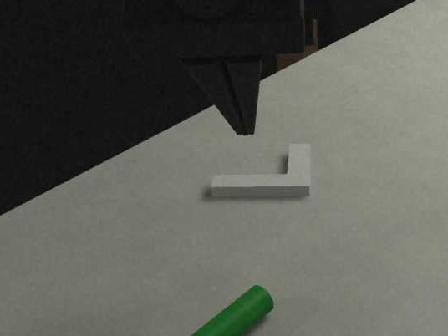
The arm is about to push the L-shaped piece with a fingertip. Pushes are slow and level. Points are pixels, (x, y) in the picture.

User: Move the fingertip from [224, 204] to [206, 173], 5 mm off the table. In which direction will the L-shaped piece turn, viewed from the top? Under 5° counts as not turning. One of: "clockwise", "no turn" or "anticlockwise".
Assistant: clockwise

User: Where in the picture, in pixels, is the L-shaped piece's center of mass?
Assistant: [276, 176]

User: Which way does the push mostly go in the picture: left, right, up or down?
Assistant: up
